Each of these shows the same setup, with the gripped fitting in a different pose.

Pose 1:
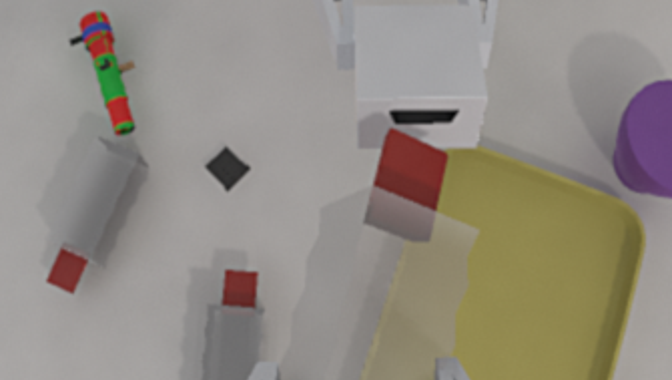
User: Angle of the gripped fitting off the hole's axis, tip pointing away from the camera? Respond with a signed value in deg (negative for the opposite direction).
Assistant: -10.2
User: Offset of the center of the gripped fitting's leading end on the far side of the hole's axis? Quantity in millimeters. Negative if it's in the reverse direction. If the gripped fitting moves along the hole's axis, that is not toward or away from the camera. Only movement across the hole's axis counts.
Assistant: 1
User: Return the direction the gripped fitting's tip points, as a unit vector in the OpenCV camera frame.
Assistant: [0.24, -0.95, 0.22]

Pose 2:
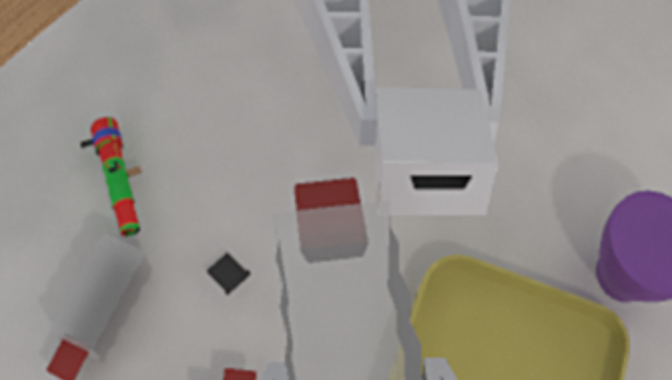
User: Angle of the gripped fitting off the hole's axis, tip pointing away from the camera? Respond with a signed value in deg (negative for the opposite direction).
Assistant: -1.2
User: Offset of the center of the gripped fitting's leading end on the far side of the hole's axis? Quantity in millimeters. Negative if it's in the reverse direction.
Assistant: -3
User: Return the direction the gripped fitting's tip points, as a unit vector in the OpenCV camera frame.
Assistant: [-0.13, -0.79, 0.60]

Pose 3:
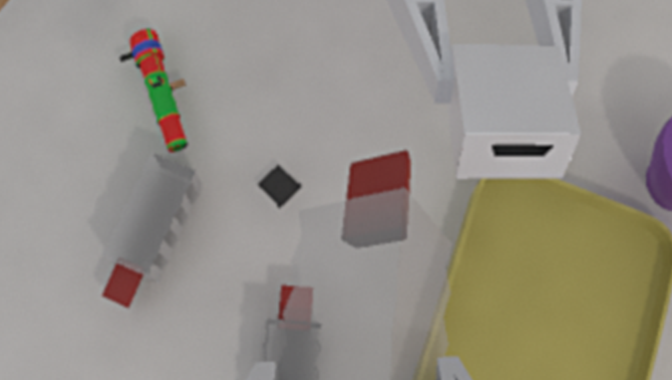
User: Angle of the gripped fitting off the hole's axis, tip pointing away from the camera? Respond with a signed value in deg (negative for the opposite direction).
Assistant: 1.4
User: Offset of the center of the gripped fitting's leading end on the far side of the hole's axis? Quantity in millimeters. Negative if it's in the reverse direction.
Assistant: -7
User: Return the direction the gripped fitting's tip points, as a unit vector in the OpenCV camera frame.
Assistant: [0.09, -0.89, 0.44]

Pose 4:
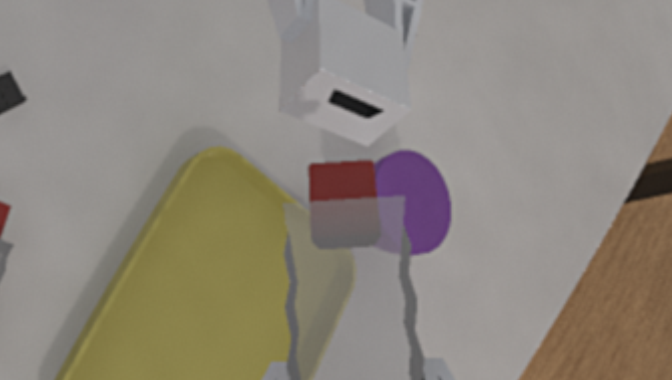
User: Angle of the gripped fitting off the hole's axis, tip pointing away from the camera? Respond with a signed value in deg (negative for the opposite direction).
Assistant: 1.6
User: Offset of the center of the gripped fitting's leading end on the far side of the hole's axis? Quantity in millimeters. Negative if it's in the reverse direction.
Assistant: -2
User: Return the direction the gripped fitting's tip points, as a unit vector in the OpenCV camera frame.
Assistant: [-0.07, -0.87, 0.49]

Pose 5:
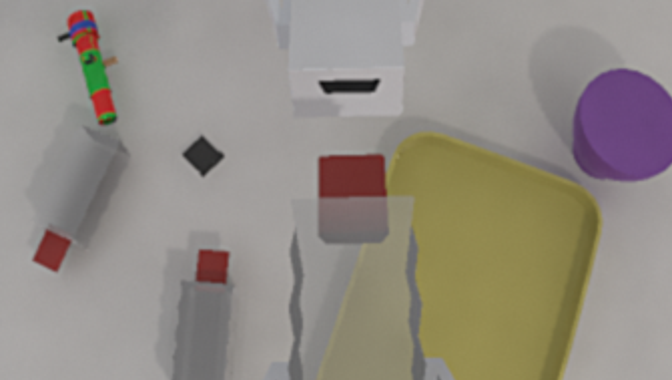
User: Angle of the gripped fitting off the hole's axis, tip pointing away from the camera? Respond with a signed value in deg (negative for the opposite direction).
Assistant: 0.0
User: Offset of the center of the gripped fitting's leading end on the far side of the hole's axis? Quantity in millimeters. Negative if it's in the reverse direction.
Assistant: 0
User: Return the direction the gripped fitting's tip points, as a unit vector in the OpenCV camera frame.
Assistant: [-0.02, -0.90, 0.44]
